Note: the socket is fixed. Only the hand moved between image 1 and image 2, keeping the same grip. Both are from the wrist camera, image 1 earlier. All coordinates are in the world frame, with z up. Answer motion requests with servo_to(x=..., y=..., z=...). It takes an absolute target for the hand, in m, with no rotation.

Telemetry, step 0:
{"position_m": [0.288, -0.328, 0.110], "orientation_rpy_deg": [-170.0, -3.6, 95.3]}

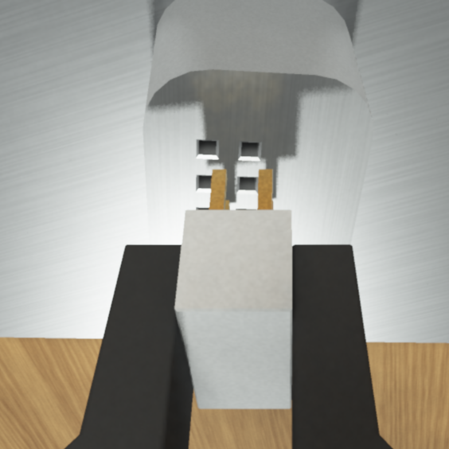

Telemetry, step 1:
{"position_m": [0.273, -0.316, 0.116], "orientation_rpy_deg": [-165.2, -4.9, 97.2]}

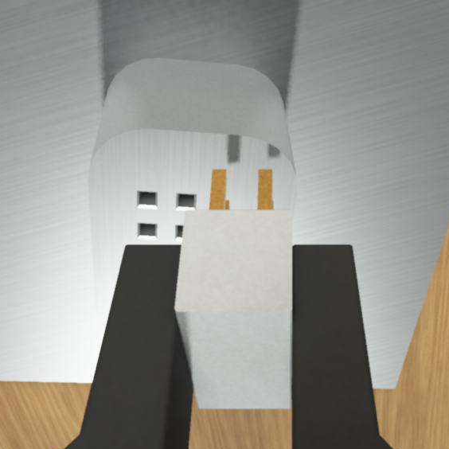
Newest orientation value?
[-165.2, -4.9, 97.2]
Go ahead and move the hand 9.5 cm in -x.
servo_to(x=0.178, y=-0.316, z=0.116)
